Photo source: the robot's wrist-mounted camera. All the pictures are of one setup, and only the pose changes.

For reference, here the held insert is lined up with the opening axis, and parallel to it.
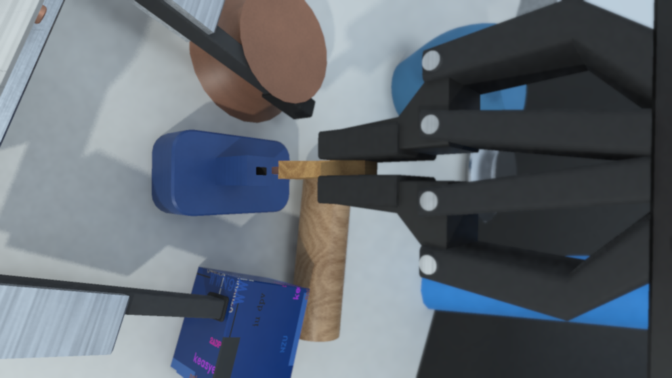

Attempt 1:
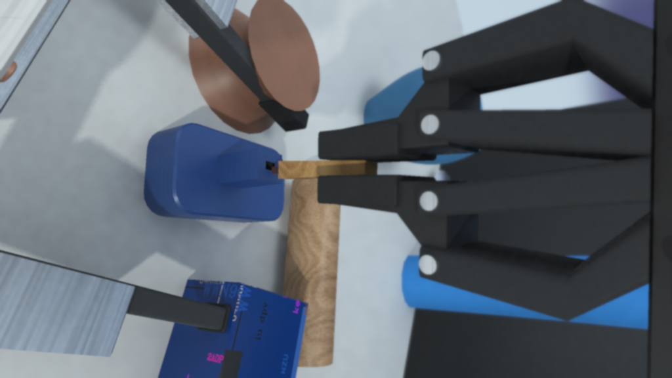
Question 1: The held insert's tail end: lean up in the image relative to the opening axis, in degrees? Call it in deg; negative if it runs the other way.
-4

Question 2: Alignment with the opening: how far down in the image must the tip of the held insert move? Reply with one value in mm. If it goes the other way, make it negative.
-2.1

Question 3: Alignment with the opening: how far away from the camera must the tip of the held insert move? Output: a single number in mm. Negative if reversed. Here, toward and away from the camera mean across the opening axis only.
-0.4

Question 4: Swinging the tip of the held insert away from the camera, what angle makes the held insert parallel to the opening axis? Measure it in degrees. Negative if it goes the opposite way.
-10
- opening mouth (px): (270, 166)
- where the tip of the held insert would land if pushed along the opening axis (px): (271, 171)
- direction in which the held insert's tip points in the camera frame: [-0.76, -0.01, 0.65]
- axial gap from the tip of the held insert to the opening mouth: 2.2 mm

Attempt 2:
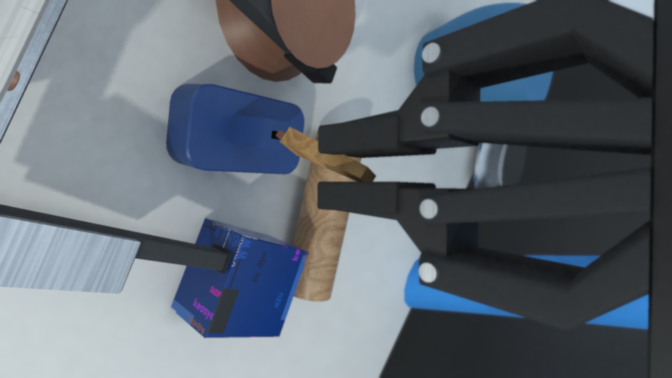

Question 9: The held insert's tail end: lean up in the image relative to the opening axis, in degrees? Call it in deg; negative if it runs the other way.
-11

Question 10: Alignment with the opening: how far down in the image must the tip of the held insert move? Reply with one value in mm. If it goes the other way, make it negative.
0.1

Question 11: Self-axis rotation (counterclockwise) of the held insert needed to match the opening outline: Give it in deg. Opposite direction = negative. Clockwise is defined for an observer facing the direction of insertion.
24

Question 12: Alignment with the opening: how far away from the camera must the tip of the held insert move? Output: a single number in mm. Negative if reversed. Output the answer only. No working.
4.2

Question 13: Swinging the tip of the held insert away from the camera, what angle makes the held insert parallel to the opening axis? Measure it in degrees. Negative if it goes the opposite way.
0
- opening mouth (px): (276, 135)
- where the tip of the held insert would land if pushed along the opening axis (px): (268, 133)
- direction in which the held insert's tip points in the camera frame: [-0.69, -0.37, 0.62]
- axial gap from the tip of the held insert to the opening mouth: 7.7 mm

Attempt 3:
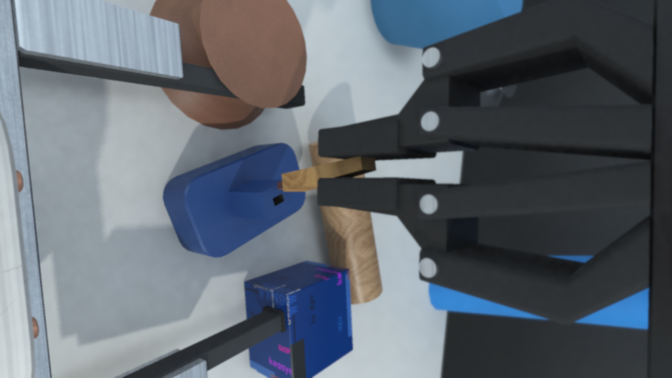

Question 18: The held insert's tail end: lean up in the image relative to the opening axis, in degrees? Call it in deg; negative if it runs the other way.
9

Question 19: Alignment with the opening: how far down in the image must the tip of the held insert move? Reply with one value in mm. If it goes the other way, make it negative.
5.5

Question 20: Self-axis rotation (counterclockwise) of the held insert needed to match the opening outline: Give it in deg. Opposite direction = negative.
23

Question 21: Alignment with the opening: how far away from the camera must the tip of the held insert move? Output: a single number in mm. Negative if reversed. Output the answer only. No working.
0.7

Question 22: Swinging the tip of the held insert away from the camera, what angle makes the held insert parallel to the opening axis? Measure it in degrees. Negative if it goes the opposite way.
-5
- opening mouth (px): (278, 199)
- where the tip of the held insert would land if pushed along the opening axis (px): (277, 185)
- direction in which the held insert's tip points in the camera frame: [-0.69, 0.15, 0.71]
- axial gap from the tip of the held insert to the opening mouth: 2.6 mm

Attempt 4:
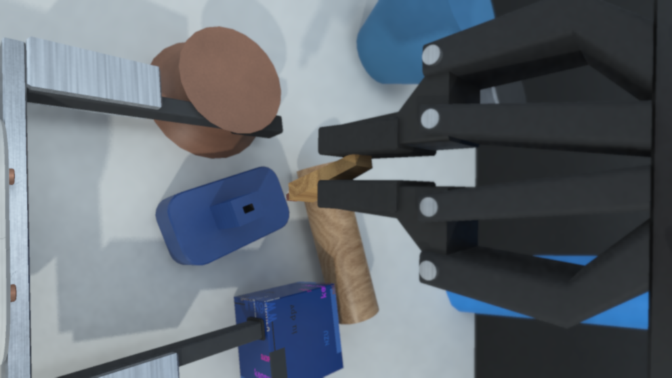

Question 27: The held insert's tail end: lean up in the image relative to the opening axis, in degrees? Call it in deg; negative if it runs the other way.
8

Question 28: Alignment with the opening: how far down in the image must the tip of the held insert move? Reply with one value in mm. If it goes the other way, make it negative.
0.4

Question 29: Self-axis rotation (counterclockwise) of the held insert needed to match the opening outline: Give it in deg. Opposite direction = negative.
25

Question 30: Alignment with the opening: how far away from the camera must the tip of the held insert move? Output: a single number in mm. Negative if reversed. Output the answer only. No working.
-3.8

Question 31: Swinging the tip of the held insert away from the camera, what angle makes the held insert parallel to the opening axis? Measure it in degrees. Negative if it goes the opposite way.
-3
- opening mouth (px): (248, 208)
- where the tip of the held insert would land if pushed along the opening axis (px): (255, 205)
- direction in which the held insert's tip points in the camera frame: [-0.58, 0.27, 0.76]
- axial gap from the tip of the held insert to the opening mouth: 28.0 mm

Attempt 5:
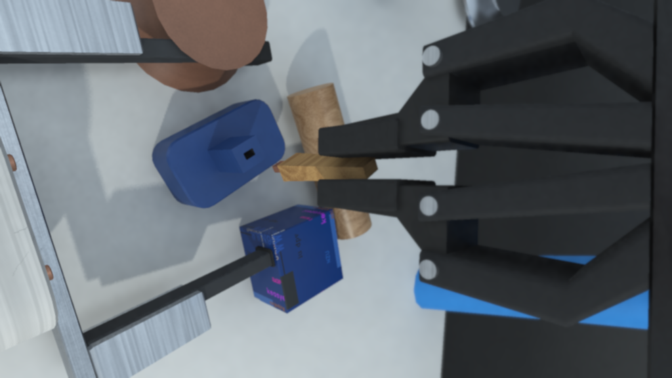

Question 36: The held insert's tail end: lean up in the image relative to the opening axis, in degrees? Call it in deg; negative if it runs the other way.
0

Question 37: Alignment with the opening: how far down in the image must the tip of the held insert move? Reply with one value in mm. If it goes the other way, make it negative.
-5.1

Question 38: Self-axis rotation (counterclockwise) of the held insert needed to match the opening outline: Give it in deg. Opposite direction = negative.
2

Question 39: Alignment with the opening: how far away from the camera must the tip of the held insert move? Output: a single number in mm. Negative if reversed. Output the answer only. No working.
4.1

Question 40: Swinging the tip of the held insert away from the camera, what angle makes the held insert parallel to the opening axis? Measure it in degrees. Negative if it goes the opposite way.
3
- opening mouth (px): (249, 154)
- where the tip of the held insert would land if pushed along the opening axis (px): (241, 165)
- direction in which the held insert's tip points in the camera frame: [-0.74, -0.05, 0.67]
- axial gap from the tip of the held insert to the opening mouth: 26.4 mm

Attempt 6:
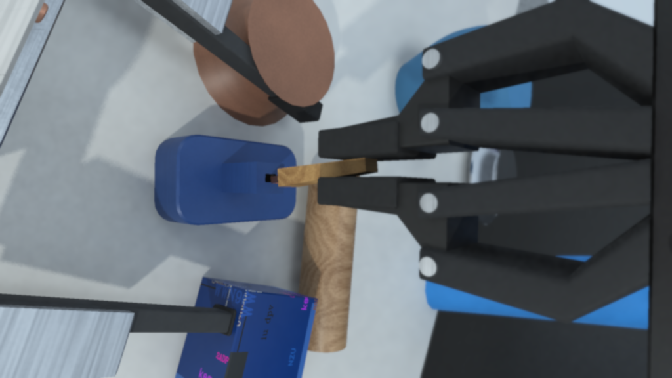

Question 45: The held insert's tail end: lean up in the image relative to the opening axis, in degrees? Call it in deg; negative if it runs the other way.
6

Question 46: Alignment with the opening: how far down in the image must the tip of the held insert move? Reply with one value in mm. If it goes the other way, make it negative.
-0.8

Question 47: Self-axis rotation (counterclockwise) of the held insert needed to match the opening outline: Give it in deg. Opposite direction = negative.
0

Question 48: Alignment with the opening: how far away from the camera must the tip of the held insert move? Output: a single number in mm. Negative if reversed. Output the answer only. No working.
-1.1

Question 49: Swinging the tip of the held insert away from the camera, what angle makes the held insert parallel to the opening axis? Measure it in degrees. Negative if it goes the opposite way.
0
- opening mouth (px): (270, 178)
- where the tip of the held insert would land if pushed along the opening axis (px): (273, 180)
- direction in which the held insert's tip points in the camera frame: [-0.76, 0.09, 0.64]
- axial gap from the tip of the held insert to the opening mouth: 1.4 mm
